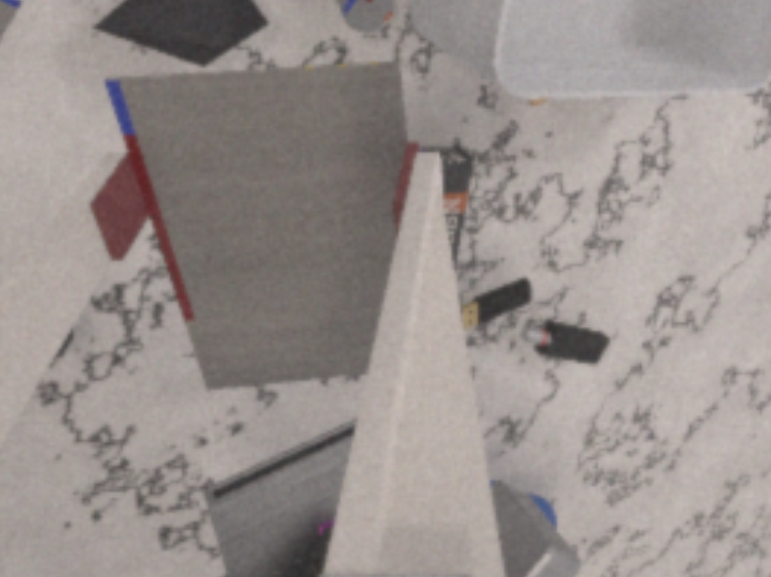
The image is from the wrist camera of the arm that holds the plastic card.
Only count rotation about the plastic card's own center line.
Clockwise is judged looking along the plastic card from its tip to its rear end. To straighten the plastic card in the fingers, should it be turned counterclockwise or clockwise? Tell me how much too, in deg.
counterclockwise, 8 degrees
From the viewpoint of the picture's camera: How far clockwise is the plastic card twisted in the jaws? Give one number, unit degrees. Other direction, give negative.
-8
